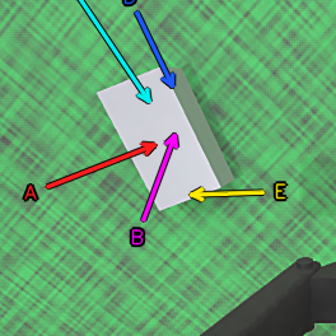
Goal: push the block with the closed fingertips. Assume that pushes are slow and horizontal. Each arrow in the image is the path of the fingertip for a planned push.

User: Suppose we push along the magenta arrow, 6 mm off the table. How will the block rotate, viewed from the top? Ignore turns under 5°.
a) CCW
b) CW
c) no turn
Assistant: a
